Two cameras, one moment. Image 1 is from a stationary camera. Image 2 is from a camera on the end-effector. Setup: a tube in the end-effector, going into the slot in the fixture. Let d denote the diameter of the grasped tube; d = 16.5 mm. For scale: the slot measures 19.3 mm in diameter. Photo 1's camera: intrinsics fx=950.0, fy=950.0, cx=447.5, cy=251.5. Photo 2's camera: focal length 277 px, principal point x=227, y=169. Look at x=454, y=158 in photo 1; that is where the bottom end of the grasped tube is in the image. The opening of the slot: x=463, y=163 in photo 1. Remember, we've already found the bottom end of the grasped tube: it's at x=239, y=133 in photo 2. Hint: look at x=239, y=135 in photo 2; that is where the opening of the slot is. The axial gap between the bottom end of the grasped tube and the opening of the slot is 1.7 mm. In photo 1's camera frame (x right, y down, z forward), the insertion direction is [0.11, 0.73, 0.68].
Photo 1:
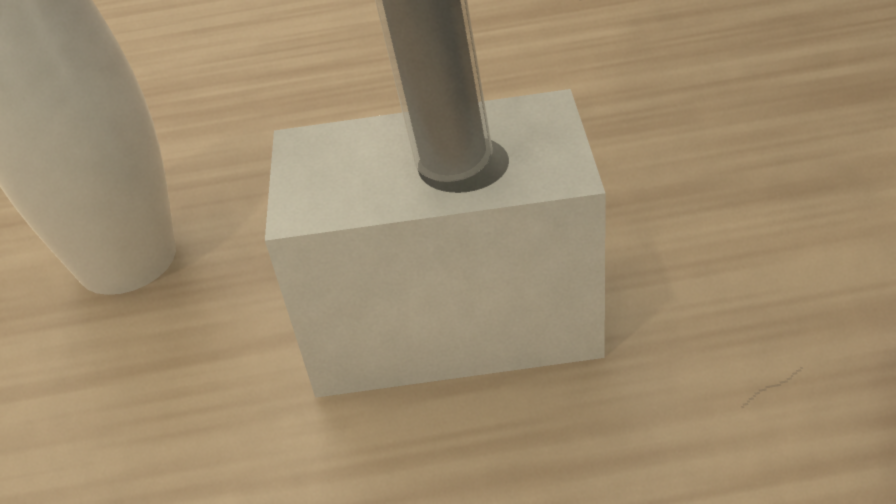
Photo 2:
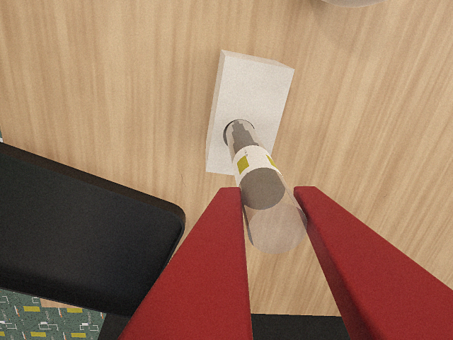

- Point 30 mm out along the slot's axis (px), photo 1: x=447, y=37
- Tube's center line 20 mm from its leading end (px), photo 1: x=437, y=78
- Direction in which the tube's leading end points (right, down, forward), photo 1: [0.17, 0.71, 0.68]
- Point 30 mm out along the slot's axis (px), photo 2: x=245, y=156
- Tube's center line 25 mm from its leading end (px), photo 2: x=245, y=147
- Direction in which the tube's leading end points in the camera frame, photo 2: [-0.07, -0.40, 0.92]
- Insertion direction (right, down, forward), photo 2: [-0.07, -0.45, 0.89]
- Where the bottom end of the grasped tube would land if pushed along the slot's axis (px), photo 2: x=239, y=132
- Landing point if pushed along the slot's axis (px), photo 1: x=454, y=165

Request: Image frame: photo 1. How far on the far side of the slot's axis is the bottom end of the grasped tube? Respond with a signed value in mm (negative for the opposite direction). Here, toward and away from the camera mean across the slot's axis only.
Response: -0.2

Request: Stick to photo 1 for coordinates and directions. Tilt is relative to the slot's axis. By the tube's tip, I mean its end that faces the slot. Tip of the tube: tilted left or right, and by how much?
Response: Right by 3°

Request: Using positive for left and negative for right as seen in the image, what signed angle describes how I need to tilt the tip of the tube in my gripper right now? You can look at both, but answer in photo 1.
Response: 3°

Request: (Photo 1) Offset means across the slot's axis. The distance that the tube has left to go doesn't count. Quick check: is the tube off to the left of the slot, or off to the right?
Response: It's off to the left.

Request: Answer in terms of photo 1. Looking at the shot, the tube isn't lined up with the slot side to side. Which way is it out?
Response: Left

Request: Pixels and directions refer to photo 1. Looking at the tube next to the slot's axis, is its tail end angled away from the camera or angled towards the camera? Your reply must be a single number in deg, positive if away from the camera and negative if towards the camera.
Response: -1
